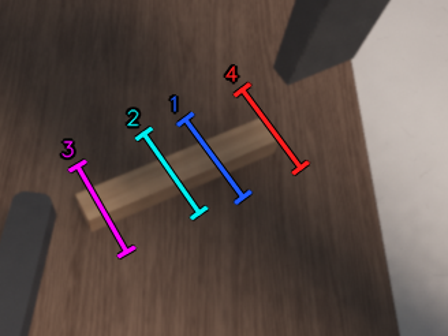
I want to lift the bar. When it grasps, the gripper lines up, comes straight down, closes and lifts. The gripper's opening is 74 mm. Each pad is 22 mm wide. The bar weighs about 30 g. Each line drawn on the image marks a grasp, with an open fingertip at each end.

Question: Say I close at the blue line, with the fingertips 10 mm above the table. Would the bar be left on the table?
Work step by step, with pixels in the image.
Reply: Open fingertips: (185, 119) and (243, 197)
Way in: clear.
The fingers overlap it by 6 mm from their tips.
Width at the pads: 22 mm
Once gripped, the pads press on it head-on.
Weight: about 30 g
Center of mass: (179, 172), 26 mm horizontally from the middle of where it's gripped
The pads can hold that.
Answer: No
